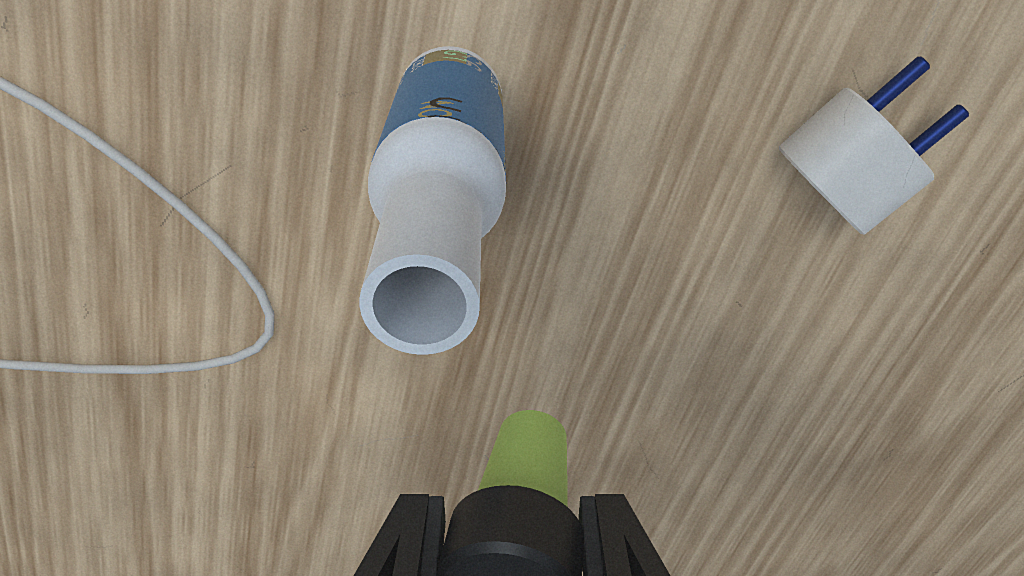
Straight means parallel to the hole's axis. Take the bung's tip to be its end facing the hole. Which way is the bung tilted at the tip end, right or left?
Right
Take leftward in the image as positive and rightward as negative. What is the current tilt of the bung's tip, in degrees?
-9°
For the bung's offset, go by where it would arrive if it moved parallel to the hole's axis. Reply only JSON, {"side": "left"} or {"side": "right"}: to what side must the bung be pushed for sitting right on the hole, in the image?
{"side": "left"}
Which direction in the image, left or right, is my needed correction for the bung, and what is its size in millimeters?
Left, 19 mm
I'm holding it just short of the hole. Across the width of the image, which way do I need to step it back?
To the left.
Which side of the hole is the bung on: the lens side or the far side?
the far side
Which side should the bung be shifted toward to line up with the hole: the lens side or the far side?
the lens side
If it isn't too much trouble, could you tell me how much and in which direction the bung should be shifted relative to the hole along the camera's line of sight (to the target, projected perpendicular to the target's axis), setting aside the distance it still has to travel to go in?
24 mm toward the camera
